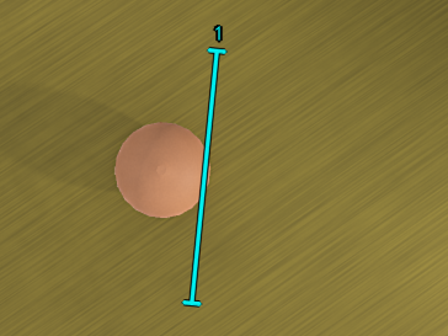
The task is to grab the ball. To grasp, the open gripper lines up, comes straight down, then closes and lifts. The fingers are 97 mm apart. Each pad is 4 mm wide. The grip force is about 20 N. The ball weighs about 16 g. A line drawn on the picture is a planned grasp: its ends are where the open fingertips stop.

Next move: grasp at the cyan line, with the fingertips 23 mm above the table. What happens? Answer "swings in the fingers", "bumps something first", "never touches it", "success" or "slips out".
slips out
